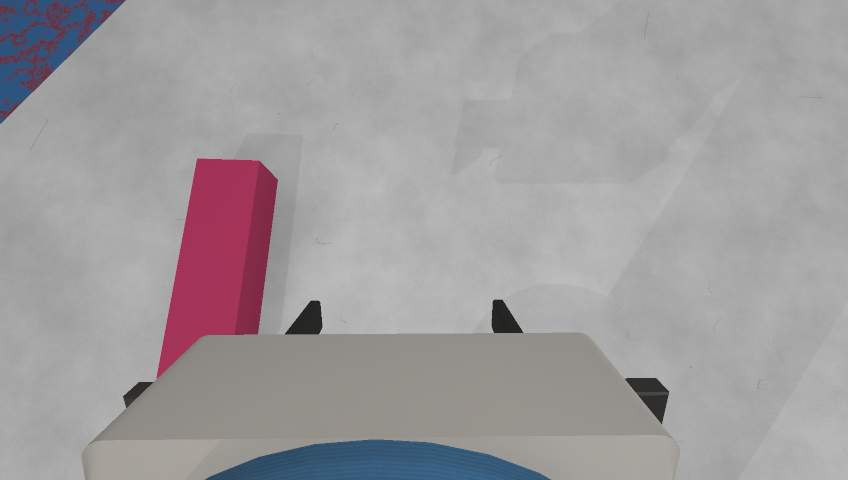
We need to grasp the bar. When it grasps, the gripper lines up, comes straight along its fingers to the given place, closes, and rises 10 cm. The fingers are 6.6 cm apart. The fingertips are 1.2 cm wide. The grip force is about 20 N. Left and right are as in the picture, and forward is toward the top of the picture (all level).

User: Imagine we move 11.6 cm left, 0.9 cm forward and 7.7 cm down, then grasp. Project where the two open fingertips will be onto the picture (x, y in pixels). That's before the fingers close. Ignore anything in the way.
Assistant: (159, 302) and (271, 302)

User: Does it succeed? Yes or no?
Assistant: Yes

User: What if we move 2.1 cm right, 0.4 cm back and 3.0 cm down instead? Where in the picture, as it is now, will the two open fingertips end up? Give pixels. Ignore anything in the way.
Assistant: (382, 326) and (524, 325)

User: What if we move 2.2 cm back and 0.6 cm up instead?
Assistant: (313, 376) and (497, 375)

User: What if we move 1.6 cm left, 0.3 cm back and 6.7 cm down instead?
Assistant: (324, 324) and (442, 324)
